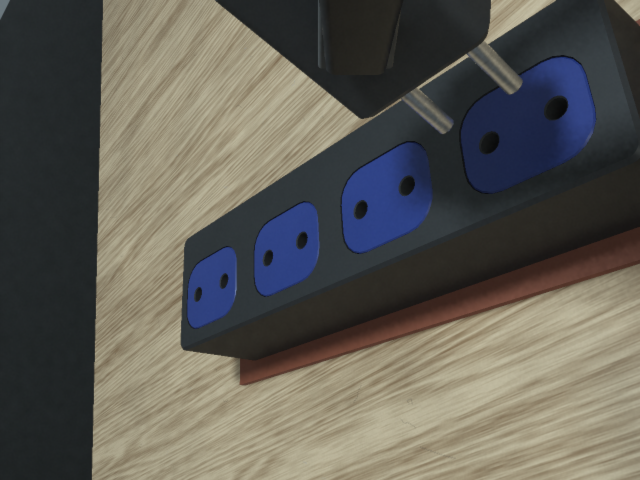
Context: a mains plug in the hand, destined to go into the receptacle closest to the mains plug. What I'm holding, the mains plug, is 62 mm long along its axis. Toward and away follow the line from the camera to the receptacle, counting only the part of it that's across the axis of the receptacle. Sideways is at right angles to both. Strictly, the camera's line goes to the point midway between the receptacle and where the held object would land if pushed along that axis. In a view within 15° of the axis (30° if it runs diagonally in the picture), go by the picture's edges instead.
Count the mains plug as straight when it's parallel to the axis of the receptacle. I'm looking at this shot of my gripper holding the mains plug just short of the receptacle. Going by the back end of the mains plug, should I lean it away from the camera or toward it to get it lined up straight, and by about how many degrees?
Toward the camera, 15°
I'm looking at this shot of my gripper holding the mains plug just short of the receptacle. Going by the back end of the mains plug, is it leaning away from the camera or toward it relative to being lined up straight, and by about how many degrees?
Away from the camera, 15°
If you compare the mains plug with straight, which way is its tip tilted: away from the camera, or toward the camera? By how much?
Toward the camera, 15 degrees
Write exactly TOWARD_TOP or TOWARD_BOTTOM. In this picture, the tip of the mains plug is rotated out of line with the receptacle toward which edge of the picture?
TOWARD_BOTTOM
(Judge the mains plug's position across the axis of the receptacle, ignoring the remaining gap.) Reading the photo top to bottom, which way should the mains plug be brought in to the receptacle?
Toward the top
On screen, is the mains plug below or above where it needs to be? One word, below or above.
below
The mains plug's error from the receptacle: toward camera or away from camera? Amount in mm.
Toward camera, 2.0 mm.
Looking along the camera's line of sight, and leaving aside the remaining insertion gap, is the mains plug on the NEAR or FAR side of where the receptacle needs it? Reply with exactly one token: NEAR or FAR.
NEAR
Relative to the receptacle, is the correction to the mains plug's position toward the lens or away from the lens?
Away from the lens
